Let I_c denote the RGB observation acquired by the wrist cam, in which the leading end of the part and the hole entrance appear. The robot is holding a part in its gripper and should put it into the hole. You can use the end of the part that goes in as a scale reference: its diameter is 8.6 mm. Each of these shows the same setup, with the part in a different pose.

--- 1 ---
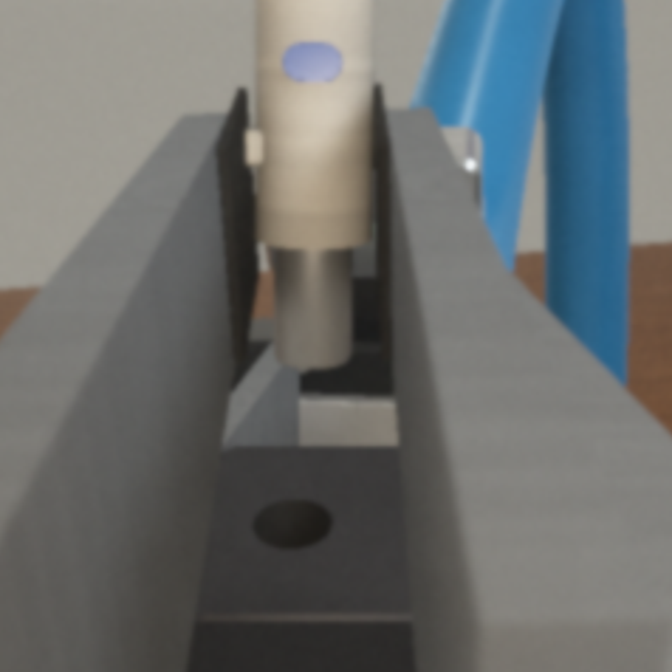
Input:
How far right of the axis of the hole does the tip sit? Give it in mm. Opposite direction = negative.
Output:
2.7
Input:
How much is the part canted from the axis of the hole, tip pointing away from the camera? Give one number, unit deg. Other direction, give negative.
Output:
-8
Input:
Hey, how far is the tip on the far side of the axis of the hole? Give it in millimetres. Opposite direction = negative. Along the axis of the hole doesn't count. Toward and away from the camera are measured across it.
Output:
-4.3
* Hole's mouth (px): (292, 523)
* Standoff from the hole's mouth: 24.4 mm

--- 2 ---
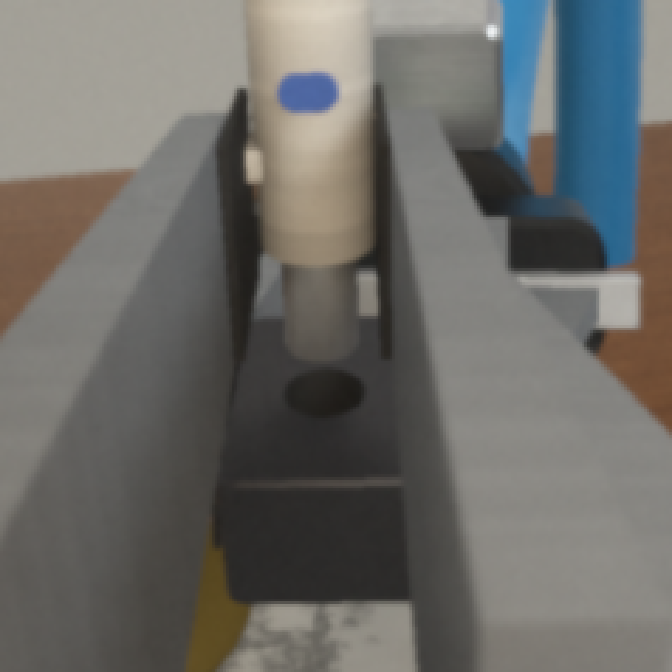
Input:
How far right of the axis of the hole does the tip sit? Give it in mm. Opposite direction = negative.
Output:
0.0
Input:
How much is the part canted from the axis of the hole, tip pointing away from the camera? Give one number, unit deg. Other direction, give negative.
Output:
0
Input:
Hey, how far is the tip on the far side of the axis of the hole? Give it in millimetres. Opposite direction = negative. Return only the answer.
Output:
0.0
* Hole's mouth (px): (324, 392)
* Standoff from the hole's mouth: 6.9 mm
